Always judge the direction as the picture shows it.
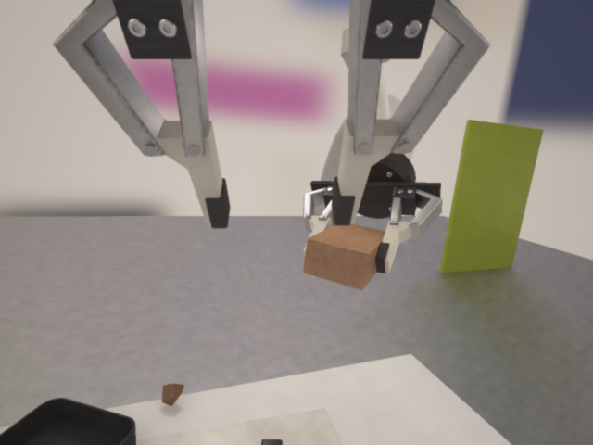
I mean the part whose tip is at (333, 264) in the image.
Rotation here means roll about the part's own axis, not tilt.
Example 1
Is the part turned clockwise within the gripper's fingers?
Yes

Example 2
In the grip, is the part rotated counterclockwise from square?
No
